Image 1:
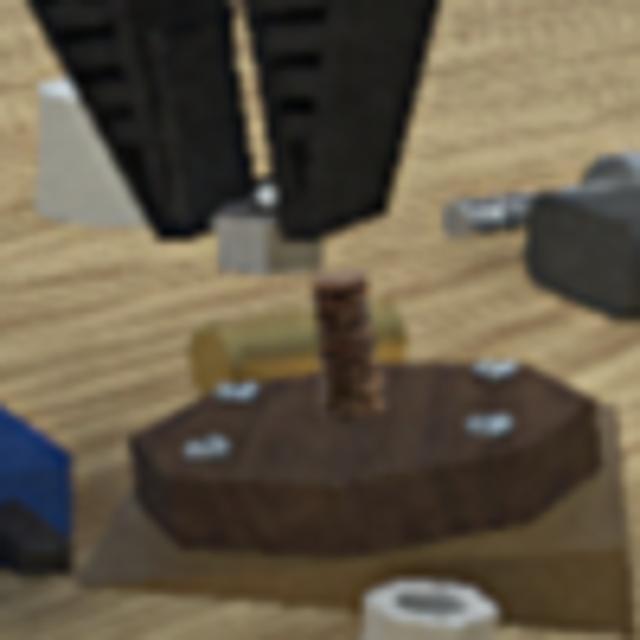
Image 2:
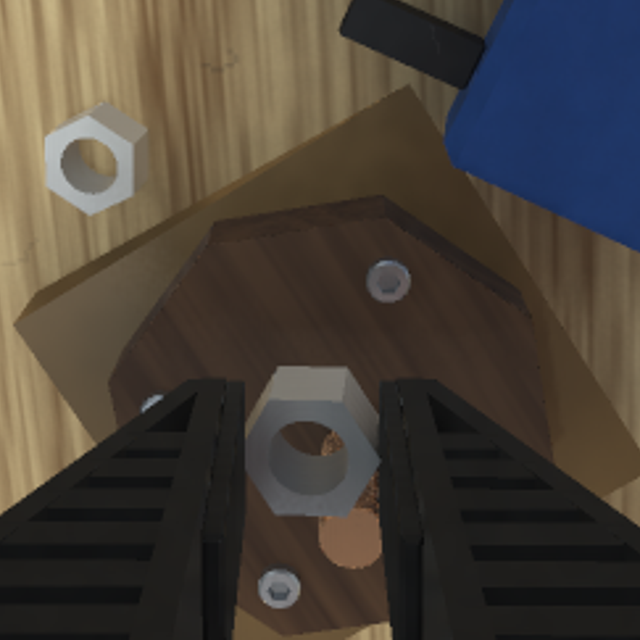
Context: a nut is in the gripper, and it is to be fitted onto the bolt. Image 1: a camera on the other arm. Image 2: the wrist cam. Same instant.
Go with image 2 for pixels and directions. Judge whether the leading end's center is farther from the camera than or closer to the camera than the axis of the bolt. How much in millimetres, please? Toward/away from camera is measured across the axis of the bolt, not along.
closer, 17.7 mm

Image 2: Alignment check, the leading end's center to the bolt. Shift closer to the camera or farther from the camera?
farther

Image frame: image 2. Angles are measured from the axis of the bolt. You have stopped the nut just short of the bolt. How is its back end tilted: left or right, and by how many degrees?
Left, 5°

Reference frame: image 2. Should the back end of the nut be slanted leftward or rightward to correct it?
It should be slanted rightward.
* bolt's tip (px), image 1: (338, 276)
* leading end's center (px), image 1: (272, 265)
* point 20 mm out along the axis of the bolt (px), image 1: (320, 124)
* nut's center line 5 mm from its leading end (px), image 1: (271, 225)
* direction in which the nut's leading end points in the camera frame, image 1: [0.04, 0.98, 0.21]
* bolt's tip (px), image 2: (352, 538)
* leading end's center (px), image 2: (315, 420)
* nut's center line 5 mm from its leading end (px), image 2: (310, 448)
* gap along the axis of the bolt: 5.7 mm
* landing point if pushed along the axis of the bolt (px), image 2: (316, 393)
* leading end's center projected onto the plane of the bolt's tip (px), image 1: (278, 310)

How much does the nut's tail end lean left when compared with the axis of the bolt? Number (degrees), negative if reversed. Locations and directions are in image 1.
-6

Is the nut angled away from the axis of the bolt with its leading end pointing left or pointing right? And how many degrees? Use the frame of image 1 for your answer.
left, 6°
